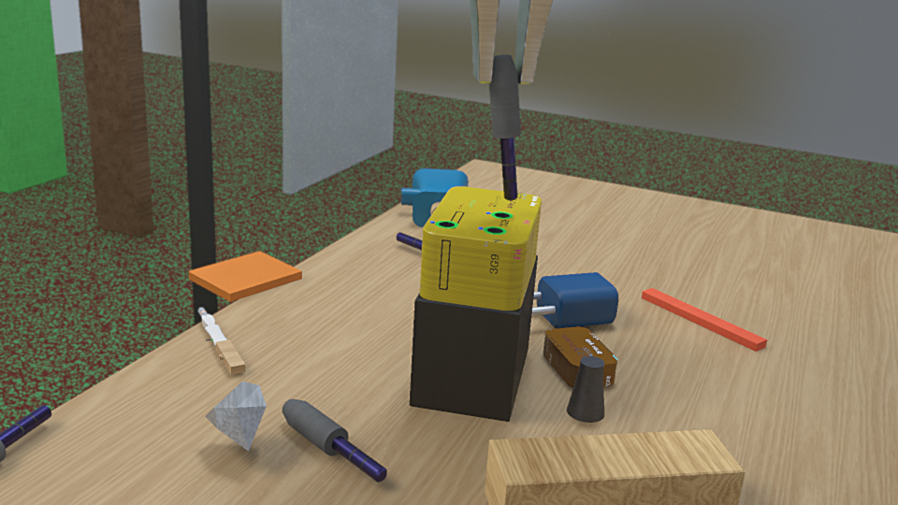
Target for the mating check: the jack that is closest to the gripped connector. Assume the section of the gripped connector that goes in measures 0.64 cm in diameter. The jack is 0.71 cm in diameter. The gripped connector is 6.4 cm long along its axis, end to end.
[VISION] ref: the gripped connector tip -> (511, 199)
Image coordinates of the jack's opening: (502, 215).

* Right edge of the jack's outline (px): (509, 215)
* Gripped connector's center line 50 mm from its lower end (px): (503, 89)
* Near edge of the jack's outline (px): (501, 217)
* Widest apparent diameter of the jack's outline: 16 px
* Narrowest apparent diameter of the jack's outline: 5 px
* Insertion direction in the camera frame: [-0.06, 0.93, 0.37]
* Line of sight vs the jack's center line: 71 degrees
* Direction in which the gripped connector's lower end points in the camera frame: [0.09, 0.92, 0.38]
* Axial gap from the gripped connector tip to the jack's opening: 8 mm
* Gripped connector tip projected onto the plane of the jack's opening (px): (509, 215)
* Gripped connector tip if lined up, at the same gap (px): (503, 199)

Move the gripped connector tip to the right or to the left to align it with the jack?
Left

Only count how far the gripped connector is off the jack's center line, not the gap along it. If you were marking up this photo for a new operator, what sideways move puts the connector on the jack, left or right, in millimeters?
Left, 3 mm

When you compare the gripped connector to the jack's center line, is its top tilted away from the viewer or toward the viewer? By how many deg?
Toward, 1 degree

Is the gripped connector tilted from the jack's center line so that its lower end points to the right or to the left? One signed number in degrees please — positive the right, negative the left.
+8

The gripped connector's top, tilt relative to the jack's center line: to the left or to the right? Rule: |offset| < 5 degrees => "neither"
Left
